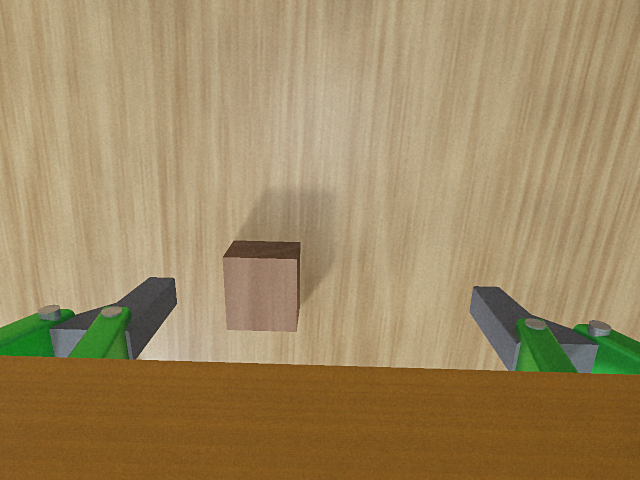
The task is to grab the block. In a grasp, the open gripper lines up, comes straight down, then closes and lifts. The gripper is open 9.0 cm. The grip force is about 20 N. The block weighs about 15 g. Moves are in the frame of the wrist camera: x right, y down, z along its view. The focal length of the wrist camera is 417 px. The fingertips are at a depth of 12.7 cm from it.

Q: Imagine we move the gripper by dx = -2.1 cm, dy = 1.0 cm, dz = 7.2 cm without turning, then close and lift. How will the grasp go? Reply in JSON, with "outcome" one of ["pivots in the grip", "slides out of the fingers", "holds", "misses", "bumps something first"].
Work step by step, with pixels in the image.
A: Open fingertips: (183, 294) and (371, 299)
Their height above the table: 0.9 cm
Way in: clear.
The fingers overlap it by 1.4 cm from their tips.
Width at the pads: 3.2 cm
Once gripped, the pads press on it head-on.
Weight: about 15 g
Center of mass: (264, 285), 0.7 cm horizontally from the middle of where it's gripped
The pads can hold that.
Answer: {"outcome": "holds"}

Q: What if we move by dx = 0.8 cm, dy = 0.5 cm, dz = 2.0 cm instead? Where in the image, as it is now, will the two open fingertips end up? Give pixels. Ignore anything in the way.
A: (219, 298) and (474, 306)

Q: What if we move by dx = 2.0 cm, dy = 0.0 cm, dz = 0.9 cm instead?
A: (247, 288) and (523, 295)
